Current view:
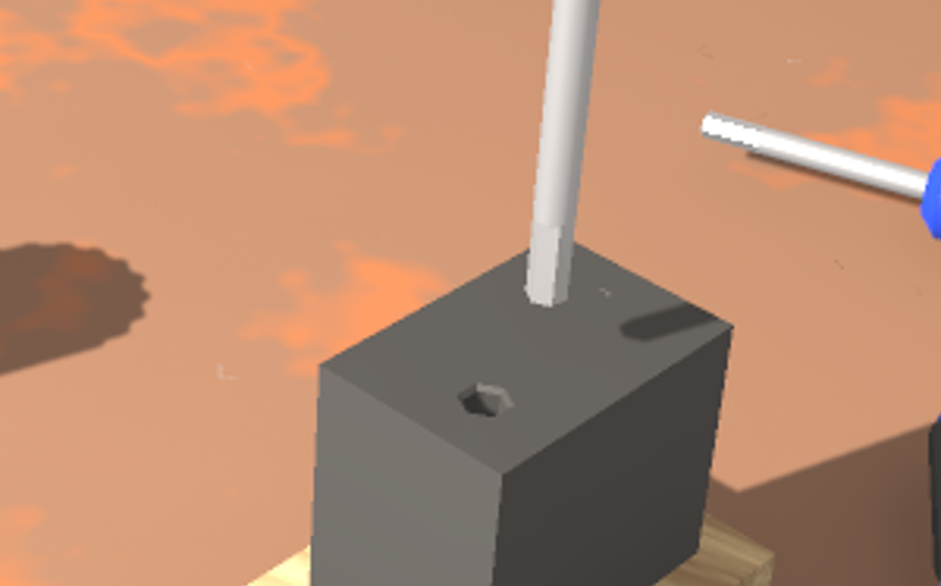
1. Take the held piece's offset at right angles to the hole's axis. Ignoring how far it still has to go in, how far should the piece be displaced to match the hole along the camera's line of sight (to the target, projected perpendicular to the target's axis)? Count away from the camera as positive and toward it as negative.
-8.2 mm
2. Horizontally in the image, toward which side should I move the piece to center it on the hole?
The left.
